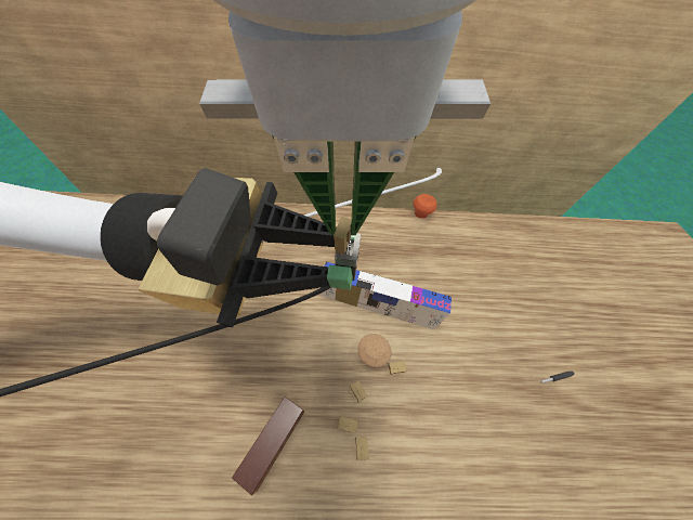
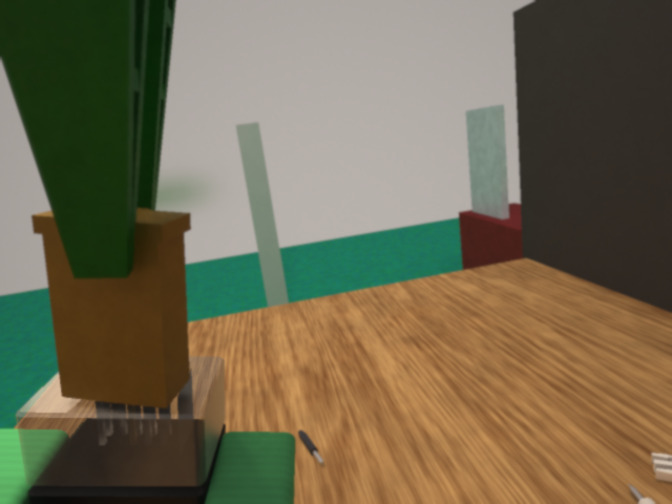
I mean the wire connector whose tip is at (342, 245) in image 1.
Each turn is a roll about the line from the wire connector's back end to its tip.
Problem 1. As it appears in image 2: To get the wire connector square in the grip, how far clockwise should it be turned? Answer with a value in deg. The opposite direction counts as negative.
-18.1
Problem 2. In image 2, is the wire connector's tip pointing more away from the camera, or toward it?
Away
